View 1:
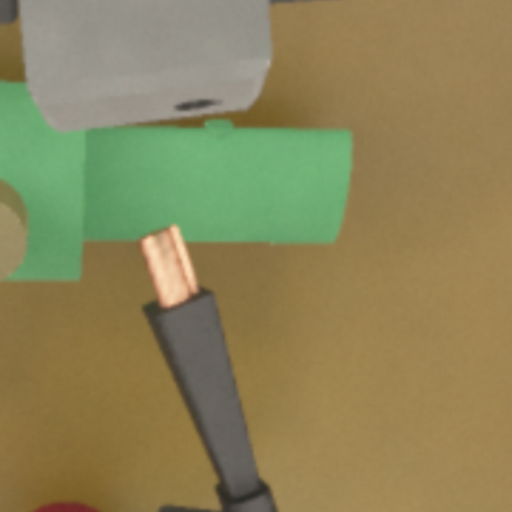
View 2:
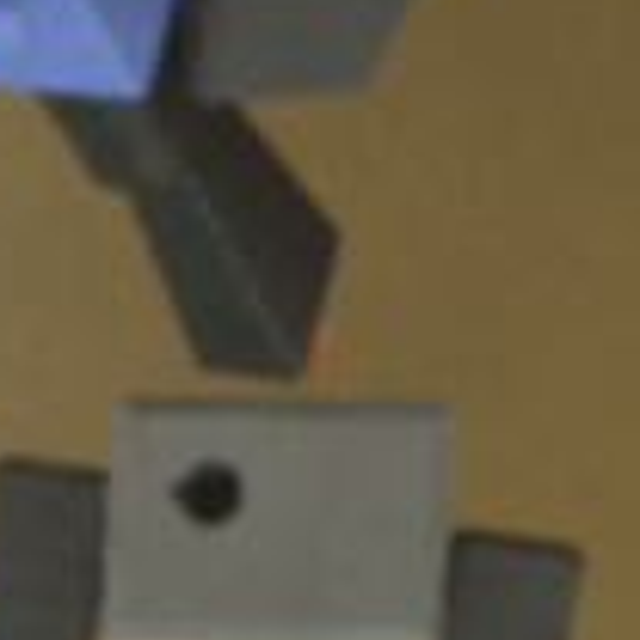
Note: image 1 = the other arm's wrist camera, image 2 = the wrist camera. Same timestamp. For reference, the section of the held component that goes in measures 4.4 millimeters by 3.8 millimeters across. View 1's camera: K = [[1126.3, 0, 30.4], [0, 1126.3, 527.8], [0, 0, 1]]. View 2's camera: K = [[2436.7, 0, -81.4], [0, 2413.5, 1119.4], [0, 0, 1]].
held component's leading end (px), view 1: (153,233)
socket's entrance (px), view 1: (194,105)
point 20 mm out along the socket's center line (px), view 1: (209,311)
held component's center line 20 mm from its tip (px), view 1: (212,404)
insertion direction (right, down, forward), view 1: [-0.10, -0.98, -0.14]
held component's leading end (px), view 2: (298,352)
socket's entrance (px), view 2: (211,493)
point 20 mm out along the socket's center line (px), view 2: (201,451)
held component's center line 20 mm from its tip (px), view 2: (209,198)
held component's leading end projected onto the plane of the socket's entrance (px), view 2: (297,382)
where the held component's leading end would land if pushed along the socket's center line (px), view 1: (144,125)

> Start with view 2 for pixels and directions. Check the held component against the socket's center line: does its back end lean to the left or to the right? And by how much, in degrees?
13.9° left

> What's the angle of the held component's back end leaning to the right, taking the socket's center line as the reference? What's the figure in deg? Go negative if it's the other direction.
-13.9

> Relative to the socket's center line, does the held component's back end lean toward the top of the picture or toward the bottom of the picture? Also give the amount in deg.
13.8° up

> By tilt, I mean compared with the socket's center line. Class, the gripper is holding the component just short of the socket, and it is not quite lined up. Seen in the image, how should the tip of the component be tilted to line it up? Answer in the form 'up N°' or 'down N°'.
up 13.8°

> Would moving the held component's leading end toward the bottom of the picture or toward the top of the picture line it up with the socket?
down

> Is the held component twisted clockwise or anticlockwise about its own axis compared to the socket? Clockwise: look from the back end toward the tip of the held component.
clockwise

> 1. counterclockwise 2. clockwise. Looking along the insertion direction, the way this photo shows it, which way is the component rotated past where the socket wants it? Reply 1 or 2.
2
